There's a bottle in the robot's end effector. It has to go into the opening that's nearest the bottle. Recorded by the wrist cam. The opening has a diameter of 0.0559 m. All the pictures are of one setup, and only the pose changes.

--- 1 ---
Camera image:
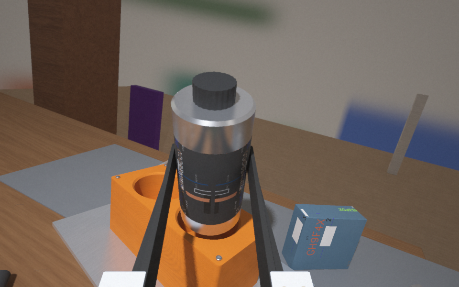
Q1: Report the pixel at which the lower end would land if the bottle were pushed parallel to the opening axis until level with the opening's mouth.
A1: [208, 223]

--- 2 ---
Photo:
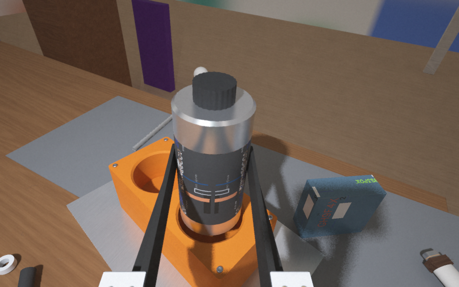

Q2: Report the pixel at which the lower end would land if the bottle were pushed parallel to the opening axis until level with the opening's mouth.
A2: [210, 211]

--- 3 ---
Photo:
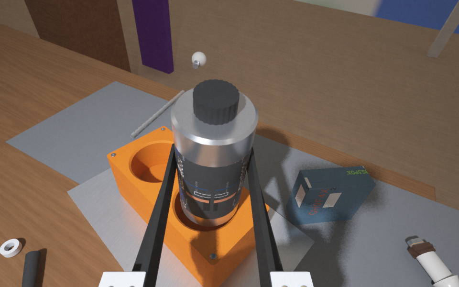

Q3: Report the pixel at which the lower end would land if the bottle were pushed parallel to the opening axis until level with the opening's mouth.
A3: [209, 201]

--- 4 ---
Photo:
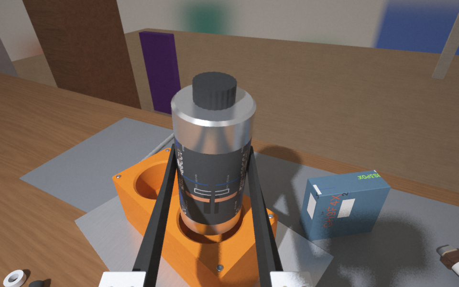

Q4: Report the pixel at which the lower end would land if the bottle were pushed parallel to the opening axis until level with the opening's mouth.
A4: [211, 213]
